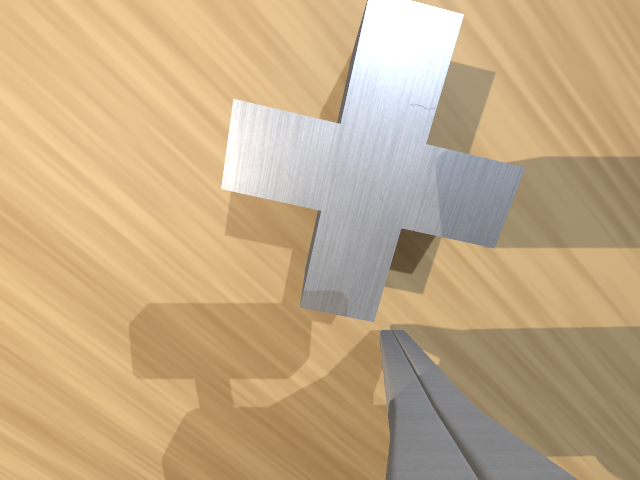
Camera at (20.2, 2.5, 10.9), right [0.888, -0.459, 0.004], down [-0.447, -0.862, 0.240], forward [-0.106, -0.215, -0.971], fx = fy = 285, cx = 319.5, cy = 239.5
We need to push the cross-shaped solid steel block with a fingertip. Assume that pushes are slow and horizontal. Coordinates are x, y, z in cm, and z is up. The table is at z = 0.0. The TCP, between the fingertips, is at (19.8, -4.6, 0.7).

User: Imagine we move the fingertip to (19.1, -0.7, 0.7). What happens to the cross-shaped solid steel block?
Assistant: It slides, and turns clockwise by about 15° (seen from above).

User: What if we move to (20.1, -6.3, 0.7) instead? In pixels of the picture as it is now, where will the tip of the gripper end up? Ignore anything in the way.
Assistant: (415, 364)

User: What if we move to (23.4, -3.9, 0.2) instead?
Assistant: (463, 277)

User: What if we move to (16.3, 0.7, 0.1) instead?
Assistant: (252, 257)

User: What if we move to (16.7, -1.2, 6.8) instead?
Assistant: (244, 447)

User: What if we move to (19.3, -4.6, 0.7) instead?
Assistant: (378, 339)
